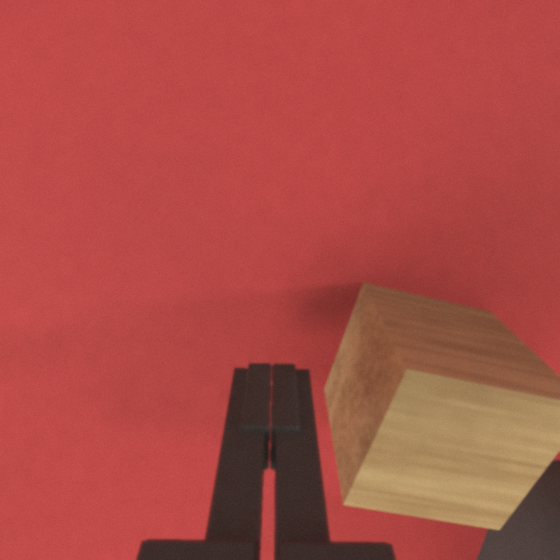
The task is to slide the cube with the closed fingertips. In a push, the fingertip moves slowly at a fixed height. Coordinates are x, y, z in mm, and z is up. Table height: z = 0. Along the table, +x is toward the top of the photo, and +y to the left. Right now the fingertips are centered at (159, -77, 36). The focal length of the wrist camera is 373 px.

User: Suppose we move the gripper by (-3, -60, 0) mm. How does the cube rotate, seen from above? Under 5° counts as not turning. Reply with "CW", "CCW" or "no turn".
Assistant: CW

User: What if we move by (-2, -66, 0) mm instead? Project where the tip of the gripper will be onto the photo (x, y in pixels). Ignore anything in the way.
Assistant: (472, 387)
